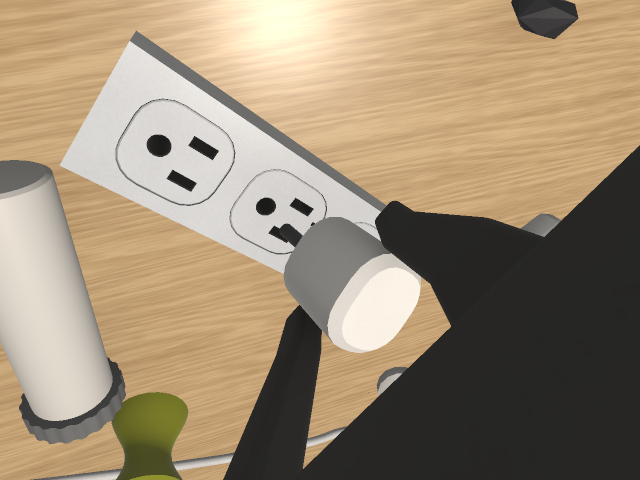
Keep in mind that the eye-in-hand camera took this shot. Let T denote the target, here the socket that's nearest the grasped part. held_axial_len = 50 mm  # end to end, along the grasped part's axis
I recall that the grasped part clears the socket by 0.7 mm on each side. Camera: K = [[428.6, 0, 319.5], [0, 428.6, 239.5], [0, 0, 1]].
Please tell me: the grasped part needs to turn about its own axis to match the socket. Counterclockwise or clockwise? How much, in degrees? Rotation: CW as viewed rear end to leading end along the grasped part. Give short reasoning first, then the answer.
Across its leading end, its midline runs from x=286, y=252 to x=308, y=219
Matched to the socket, that would run from x=286, y=252 to x=307, y=218
So it's rolled about 1° clockwise
So: counterclockwise, 1°

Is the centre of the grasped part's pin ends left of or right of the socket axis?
right

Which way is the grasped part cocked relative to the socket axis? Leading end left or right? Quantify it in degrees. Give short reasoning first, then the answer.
Leading end at x=297, y=235
50 mm back along its center line: x=381, y=309
If it were straight, that would be at x=341, y=334
The difference has a component of 47.2 px right
At about 3.82 px/mm, that's 47.2 / 3.82 = 12.4 mm
Its rear end leans asin(12.4 / 50) = 14° that way, so its leading end points left
So: left, 14°

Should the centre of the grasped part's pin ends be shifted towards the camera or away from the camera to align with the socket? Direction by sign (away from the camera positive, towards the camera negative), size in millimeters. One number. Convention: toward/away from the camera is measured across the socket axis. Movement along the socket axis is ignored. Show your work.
Leading end at x=297, y=235, socket at x=279, y=214
Gap along the axis ≈ 3.5 mm
Pushed straight in, it lands at x=295, y=231
Its miss has a component of 21.3 px away from the camera
Scale that way ≈ 2.4 px/mm
Offset = 21.3 / 2.4 = 8.9 mm
So: -8.9

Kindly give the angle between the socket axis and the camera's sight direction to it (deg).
30°

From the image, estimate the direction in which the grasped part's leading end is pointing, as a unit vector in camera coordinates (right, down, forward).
[-0.48, -0.40, 0.78]

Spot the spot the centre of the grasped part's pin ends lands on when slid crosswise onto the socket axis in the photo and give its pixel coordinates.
x=281, y=219
